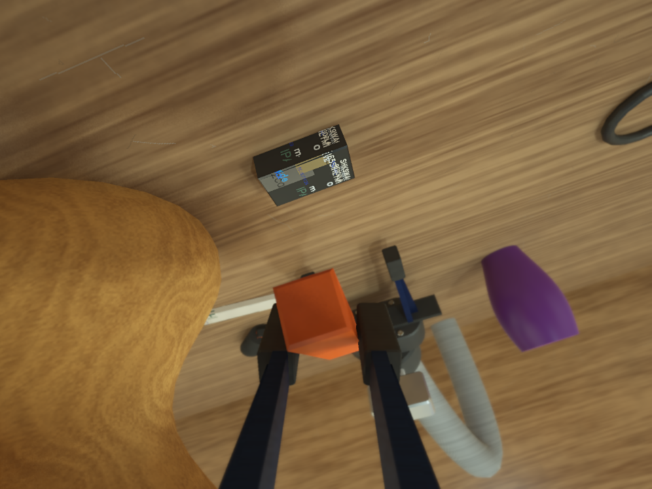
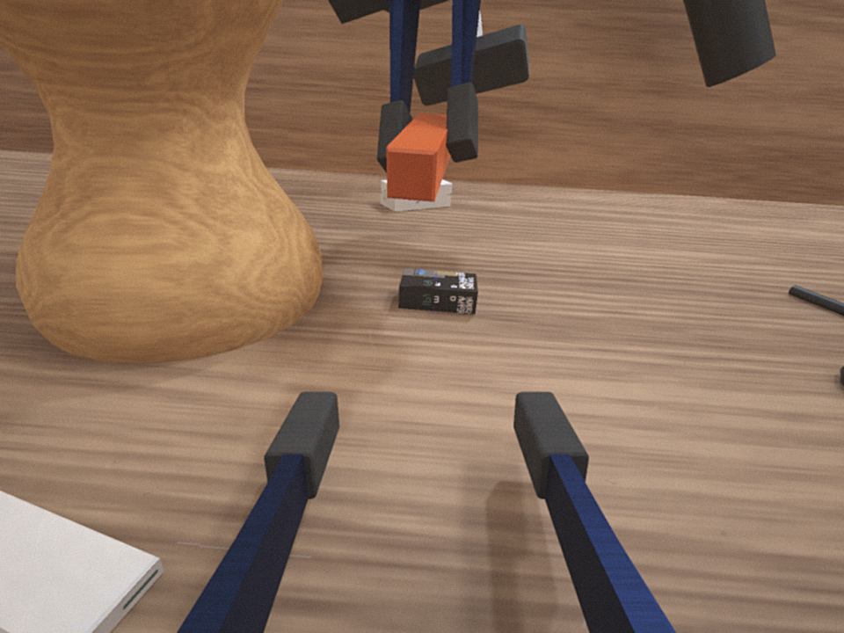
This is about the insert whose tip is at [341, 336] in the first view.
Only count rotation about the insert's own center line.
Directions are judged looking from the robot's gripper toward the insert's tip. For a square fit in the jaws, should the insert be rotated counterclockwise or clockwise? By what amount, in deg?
clockwise, 16°
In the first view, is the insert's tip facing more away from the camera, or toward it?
away
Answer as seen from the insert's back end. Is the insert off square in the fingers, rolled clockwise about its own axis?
no
